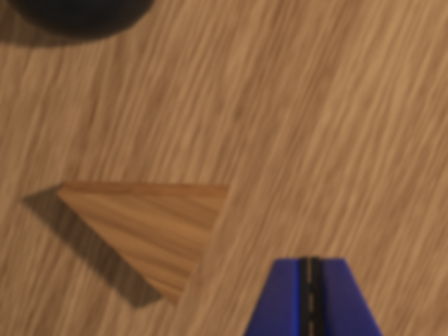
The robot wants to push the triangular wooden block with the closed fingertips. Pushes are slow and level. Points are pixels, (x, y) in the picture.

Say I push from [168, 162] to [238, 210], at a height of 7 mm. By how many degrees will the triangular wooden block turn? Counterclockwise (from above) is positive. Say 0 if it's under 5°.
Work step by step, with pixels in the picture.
In the picture, it goes mostly right.
The center of mass is at [156, 226].
The push's line passes above the center of mass.
Pushing right, above the center of mass, turns it clockwise.
Answer: -18
